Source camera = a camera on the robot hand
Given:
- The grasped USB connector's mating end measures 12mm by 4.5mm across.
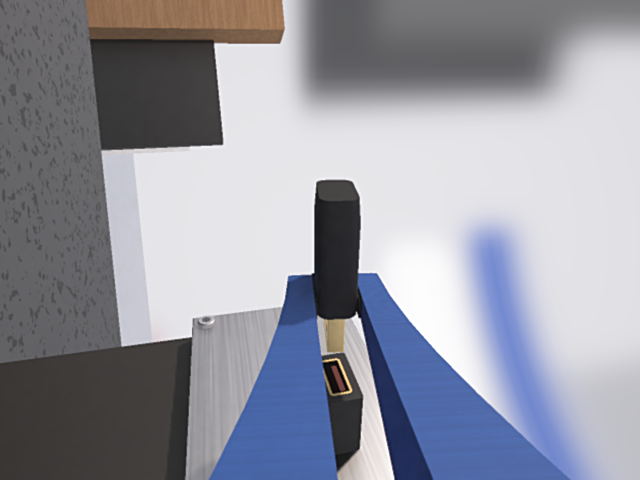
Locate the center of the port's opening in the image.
(335, 376)
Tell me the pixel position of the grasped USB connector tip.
(333, 338)
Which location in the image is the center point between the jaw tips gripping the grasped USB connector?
(332, 279)
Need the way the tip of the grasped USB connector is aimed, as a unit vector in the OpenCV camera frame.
[-0.01, 0.91, 0.42]
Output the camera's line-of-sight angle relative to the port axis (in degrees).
47 degrees
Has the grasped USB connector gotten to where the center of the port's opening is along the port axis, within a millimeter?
no
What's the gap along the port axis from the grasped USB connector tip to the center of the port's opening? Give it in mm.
8.1 mm
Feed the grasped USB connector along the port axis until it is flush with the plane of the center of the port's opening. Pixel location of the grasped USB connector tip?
(332, 361)
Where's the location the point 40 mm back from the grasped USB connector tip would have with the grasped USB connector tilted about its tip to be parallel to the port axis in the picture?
(336, 200)
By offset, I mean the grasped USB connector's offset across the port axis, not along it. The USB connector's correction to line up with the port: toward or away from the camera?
Toward
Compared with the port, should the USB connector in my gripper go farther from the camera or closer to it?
It should go closer to the camera.
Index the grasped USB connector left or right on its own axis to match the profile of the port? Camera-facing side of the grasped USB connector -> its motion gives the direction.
right
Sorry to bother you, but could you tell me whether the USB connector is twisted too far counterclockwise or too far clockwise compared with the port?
Clockwise
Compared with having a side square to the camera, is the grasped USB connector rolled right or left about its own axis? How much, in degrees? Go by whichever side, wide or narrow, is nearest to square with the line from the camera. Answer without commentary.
right, 6 degrees
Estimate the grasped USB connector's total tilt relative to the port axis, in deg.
0 degrees
